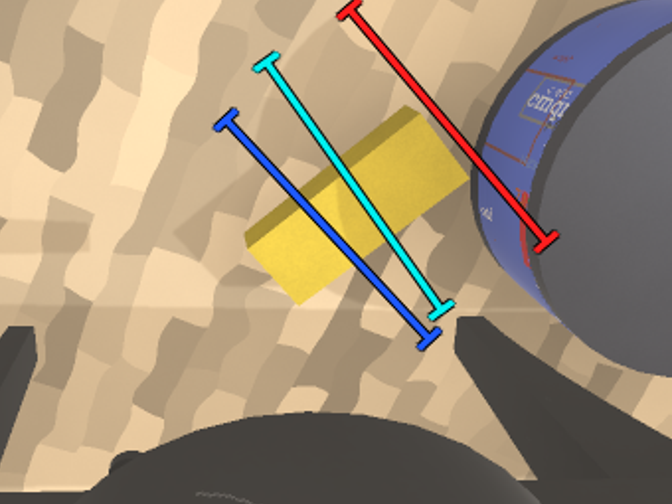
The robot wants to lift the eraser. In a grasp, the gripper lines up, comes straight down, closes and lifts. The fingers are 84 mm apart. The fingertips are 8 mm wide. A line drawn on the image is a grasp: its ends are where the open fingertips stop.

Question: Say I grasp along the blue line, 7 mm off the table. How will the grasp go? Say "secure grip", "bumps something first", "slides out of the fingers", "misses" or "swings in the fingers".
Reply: secure grip
